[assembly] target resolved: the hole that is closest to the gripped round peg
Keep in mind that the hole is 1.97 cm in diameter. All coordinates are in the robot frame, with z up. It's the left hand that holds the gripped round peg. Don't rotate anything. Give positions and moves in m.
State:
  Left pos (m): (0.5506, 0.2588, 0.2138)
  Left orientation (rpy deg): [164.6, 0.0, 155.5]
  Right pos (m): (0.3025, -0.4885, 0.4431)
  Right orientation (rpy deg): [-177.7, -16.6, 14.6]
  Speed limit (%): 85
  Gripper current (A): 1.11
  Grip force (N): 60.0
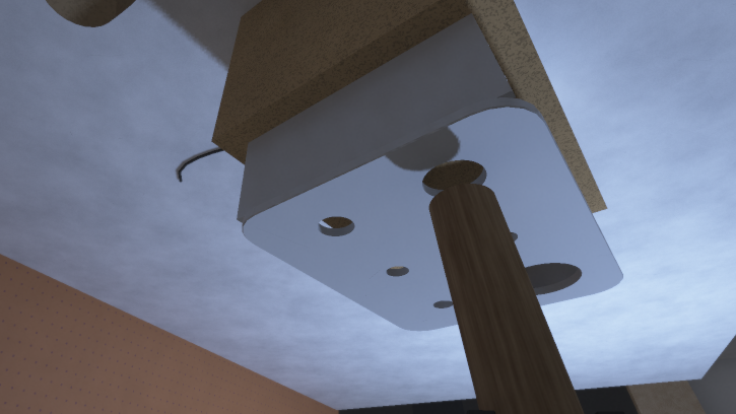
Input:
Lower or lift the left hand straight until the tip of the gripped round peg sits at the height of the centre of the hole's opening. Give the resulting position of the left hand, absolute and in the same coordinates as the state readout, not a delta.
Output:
(0.5506, 0.2588, 0.2041)

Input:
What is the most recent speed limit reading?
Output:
85%
